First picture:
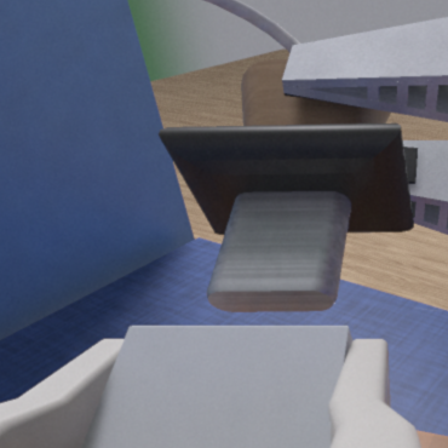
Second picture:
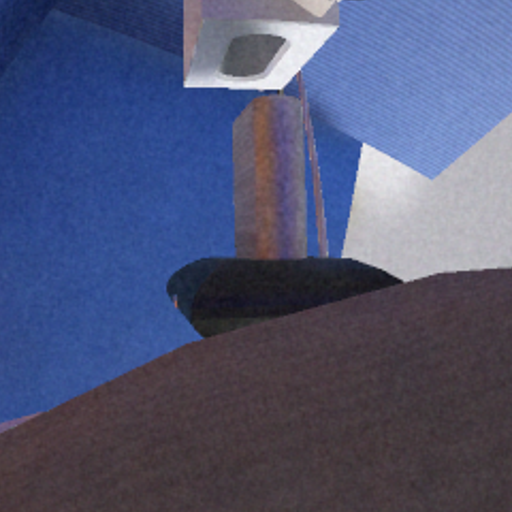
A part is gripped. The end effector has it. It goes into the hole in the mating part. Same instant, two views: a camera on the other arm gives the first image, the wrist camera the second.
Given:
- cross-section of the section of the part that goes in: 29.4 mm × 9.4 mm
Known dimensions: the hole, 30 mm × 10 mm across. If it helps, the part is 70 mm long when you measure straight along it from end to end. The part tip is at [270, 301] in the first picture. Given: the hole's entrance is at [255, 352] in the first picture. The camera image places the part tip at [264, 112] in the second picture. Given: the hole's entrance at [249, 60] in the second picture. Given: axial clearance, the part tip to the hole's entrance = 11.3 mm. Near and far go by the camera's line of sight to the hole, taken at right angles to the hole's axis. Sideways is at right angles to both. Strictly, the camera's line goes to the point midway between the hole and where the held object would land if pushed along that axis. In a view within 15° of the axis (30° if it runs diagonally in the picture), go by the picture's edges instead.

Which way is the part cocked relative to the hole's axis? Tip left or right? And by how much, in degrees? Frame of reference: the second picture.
Left, 1°
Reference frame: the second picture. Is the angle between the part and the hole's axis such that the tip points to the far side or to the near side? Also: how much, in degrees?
0°
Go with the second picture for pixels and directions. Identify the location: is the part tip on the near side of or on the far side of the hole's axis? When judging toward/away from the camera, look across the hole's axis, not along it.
Near side
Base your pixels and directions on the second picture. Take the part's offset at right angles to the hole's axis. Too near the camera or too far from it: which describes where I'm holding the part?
Too near the camera.
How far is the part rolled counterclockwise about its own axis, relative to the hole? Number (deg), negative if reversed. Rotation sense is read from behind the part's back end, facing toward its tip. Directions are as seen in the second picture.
-1
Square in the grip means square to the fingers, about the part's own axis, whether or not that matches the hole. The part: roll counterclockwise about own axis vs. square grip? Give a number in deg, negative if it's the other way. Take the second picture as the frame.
-8
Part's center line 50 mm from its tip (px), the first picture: [306, 146]
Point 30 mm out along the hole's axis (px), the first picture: [282, 242]
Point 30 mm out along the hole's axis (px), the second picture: [252, 205]
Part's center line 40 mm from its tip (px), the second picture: [268, 313]
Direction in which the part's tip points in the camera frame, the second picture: [-0.02, -0.99, -0.16]
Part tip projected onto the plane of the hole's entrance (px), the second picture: [262, 59]
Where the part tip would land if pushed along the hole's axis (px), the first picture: [260, 347]
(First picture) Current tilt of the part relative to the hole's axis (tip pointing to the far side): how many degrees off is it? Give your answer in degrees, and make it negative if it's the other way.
1
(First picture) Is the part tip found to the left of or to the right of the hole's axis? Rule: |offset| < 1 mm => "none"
none
